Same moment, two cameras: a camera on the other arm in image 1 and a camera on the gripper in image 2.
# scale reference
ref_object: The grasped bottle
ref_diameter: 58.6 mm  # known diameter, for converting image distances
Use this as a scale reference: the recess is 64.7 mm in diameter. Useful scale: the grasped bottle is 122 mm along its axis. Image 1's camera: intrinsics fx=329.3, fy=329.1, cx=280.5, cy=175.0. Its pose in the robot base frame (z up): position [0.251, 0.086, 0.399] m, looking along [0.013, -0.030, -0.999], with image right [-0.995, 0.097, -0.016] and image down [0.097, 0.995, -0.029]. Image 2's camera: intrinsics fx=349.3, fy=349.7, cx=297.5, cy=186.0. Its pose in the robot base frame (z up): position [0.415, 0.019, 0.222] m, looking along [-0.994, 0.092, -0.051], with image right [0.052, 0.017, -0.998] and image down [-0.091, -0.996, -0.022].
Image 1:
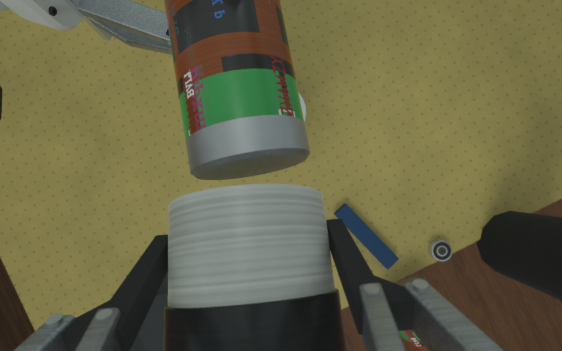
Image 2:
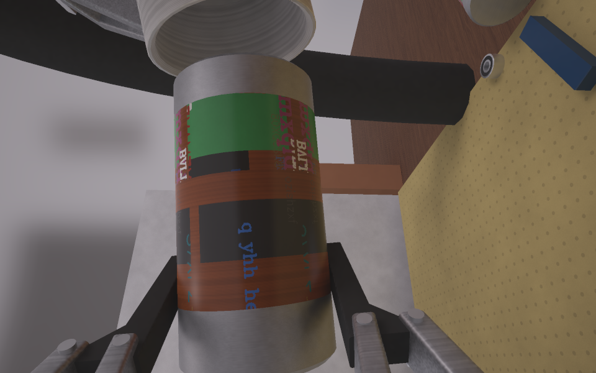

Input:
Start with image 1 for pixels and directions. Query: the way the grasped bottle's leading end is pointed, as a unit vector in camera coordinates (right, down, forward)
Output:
[0.18, 0.98, -0.12]
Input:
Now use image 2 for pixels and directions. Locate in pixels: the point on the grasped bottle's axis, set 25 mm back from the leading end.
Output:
(247, 142)
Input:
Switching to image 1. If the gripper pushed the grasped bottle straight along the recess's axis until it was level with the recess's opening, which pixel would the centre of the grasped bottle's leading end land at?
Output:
(254, 202)
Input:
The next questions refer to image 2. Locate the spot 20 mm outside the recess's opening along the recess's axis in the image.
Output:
(245, 90)
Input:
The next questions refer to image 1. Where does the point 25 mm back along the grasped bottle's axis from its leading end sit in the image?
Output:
(243, 119)
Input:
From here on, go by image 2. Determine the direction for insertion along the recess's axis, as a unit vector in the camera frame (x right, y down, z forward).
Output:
[-0.23, -0.97, 0.08]
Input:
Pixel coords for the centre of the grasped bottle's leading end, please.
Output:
(244, 87)
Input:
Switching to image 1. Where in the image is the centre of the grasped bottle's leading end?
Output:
(252, 168)
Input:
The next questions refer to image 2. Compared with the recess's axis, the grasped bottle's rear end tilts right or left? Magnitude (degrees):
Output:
left, 9°
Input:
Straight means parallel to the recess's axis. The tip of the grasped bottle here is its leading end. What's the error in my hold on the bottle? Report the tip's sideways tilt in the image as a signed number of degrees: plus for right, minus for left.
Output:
9°
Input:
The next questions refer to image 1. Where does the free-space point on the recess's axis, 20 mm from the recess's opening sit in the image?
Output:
(245, 163)
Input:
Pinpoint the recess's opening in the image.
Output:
(247, 203)
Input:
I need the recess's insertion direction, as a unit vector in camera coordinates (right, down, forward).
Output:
[0.09, 0.96, -0.28]
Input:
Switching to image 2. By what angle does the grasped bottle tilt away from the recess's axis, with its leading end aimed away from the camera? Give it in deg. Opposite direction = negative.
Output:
+5
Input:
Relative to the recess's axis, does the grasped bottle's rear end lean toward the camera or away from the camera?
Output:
toward
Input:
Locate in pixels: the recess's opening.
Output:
(235, 46)
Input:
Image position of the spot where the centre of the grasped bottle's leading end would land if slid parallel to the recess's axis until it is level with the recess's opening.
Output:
(236, 50)
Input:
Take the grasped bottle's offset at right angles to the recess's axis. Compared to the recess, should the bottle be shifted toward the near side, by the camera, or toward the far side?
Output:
Toward the near side, 3.3 mm.
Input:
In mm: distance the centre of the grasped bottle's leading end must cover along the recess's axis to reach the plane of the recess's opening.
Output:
17.2 mm
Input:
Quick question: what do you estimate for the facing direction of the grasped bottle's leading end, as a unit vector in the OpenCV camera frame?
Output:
[-0.08, -0.98, 0.17]
